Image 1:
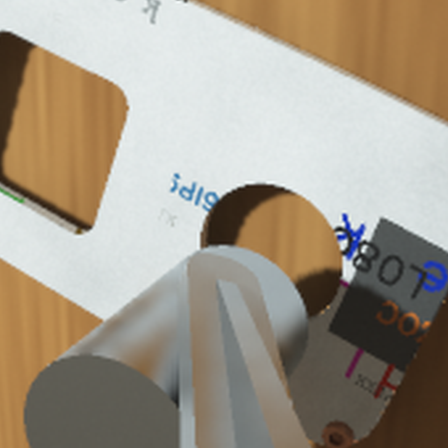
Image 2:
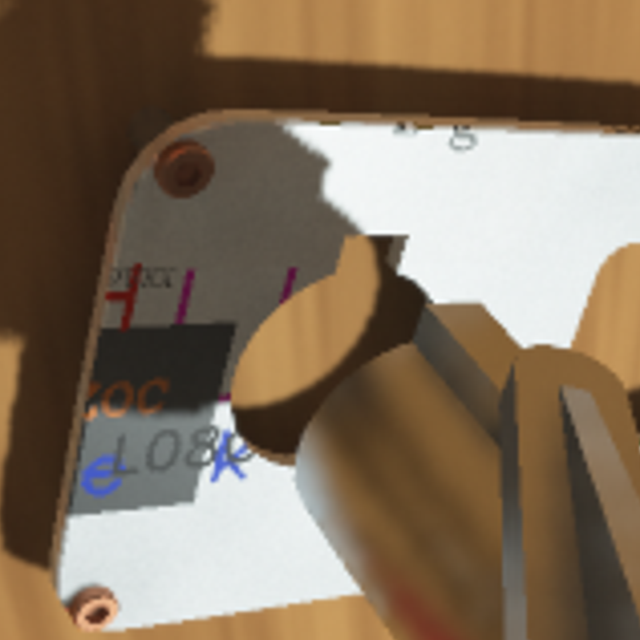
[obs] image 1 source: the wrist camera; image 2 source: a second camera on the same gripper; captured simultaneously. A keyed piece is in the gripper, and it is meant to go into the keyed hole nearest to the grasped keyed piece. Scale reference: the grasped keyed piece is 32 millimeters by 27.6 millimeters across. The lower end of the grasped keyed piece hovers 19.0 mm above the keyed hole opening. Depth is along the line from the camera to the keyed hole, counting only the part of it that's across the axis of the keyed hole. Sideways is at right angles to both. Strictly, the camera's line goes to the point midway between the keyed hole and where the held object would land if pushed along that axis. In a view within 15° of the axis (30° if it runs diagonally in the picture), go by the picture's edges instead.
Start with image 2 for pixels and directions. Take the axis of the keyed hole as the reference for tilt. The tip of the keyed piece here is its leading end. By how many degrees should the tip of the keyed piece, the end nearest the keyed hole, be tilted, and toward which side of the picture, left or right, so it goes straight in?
2° to the left

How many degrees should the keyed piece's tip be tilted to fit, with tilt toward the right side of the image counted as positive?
-2°

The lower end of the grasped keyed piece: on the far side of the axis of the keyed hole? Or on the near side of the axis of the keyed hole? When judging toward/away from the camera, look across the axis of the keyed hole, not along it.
near side

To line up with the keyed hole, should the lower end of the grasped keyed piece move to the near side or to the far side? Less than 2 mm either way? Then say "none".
far side

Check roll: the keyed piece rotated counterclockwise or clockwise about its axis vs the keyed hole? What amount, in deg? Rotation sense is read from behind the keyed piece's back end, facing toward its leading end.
0°
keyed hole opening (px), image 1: (269, 257)
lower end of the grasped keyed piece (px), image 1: (233, 320)
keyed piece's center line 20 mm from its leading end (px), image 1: (185, 368)
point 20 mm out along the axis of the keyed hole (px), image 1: (225, 298)
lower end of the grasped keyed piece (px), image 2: (405, 438)
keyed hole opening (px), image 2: (338, 371)
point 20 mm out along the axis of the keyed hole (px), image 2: (420, 467)
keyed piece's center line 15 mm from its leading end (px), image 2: (472, 523)
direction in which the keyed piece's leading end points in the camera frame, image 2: [-0.50, -0.56, 0.67]
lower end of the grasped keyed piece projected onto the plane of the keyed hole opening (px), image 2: (328, 347)
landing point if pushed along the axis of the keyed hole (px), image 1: (274, 279)
